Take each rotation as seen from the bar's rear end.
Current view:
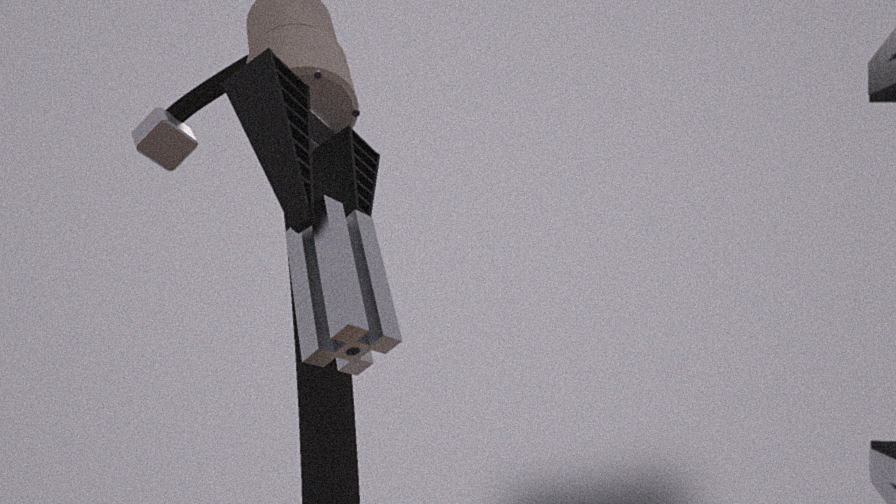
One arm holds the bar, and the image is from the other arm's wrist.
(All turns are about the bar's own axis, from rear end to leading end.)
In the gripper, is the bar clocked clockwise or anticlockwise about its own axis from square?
clockwise
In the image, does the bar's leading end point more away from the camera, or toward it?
toward
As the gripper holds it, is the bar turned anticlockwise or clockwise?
clockwise
